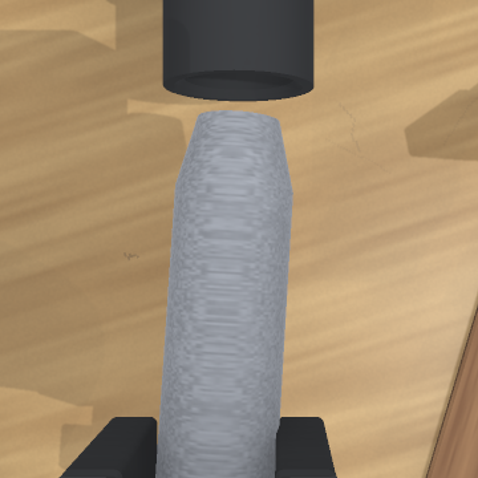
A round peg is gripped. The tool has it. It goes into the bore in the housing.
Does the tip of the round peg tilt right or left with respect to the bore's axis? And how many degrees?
4° right

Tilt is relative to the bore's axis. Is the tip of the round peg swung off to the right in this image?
Yes.

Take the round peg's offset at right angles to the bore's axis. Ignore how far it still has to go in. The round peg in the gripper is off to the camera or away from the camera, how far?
To the camera, 12.5 mm.

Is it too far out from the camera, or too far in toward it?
Too far in toward the camera, 12.5 mm.

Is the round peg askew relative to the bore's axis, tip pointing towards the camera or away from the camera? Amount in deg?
3° away
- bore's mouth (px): [238, 87]
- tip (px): [238, 119]
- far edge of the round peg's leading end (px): [238, 127]
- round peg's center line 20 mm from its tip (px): [229, 266]
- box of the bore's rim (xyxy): [183, 75, 293, 97]
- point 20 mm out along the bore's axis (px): [238, 216]
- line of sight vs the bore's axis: 78°
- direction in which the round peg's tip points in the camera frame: [0.06, -1.00, 0.05]
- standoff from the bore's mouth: 7.0 mm
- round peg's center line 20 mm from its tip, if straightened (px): [238, 266]
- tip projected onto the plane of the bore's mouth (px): [238, 68]
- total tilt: 4°
